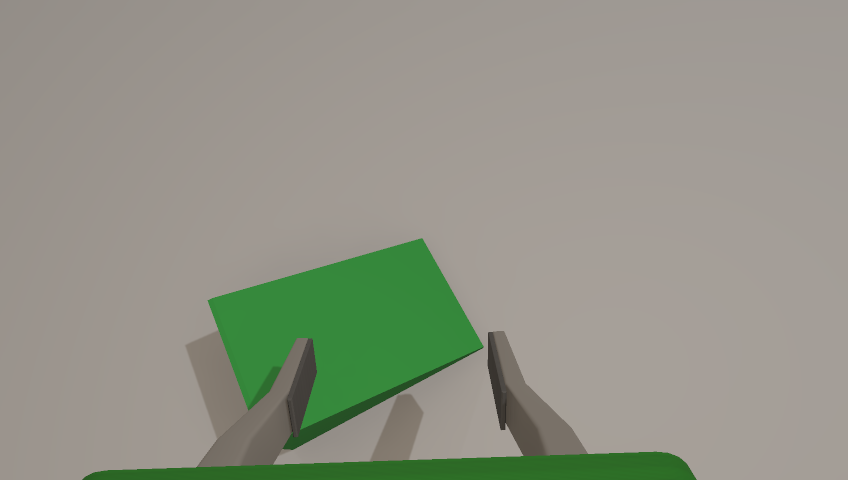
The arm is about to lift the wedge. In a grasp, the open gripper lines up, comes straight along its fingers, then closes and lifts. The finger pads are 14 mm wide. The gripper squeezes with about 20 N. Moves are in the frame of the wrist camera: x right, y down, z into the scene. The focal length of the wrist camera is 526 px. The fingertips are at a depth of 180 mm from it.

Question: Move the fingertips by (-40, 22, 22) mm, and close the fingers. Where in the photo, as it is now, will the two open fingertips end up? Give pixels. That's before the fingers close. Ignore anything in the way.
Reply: (222, 399) and (376, 394)

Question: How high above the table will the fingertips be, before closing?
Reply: 31 mm

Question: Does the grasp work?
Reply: No

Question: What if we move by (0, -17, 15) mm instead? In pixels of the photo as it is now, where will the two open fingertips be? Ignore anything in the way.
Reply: (323, 300) and (482, 294)

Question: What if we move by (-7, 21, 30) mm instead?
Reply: (312, 391) and (460, 386)
